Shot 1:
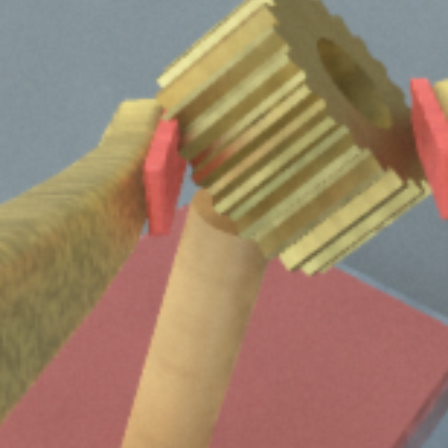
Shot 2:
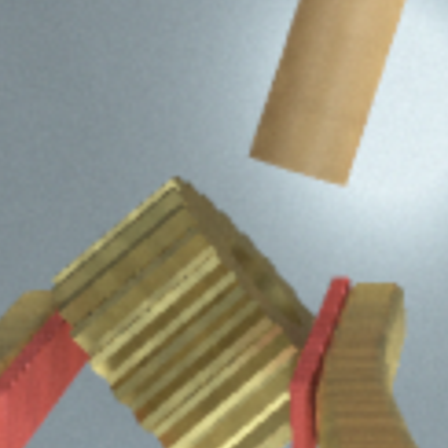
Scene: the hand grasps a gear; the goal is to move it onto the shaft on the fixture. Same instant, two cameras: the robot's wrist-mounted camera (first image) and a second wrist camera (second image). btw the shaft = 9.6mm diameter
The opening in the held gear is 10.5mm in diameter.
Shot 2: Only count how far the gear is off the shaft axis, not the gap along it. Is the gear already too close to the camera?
Yes
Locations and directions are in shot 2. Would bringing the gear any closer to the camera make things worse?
Yes
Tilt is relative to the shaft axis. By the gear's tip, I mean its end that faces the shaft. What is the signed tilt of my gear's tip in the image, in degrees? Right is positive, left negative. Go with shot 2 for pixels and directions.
32°
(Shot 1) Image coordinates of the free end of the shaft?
(237, 210)
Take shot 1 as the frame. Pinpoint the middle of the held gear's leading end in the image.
(247, 168)
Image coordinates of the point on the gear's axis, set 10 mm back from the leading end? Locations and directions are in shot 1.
(325, 105)
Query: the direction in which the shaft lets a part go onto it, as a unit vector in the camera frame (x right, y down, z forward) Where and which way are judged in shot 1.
[-0.25, 0.83, 0.49]
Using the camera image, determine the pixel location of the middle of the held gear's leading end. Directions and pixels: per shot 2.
(263, 281)
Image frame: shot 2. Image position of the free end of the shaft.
(297, 171)
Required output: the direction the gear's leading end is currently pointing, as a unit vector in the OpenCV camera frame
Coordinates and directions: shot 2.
[0.76, -0.65, 0.06]
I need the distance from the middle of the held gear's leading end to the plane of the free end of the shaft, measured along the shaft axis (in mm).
9.9 mm
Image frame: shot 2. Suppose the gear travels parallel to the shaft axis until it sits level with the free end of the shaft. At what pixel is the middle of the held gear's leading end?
(298, 174)
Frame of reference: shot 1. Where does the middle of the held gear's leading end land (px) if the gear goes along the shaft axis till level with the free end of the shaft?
(221, 251)
